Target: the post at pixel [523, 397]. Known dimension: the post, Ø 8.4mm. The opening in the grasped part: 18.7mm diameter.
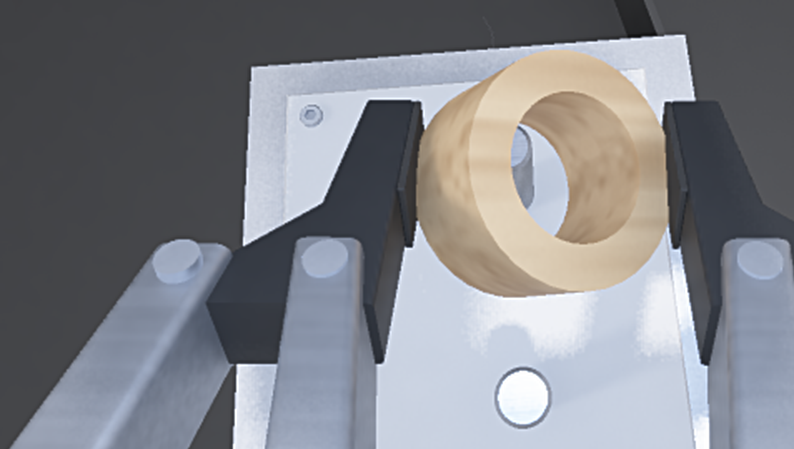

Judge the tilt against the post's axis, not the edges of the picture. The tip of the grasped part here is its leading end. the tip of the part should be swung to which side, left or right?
right
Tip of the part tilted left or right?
Left
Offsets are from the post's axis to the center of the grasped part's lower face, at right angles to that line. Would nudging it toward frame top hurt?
Yes
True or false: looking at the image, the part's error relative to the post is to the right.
False
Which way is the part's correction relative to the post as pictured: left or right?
Right
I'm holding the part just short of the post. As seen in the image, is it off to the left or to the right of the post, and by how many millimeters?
To the left, 1.5 mm
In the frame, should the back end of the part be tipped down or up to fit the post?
up
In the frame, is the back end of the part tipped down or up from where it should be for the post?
down
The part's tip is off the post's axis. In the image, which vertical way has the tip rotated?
Up
